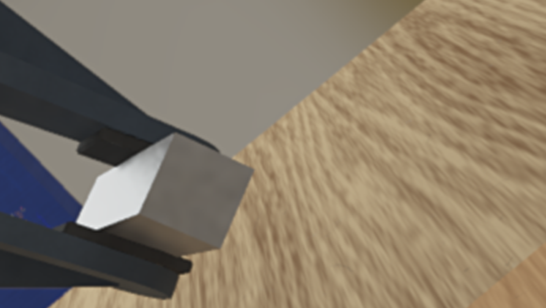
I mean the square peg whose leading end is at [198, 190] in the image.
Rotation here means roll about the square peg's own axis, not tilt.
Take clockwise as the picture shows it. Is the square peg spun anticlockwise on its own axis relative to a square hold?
no
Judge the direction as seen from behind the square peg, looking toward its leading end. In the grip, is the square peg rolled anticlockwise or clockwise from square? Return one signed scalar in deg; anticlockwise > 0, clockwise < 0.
+5
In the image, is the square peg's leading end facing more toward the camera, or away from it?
toward
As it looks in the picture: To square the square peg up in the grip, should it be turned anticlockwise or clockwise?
anticlockwise
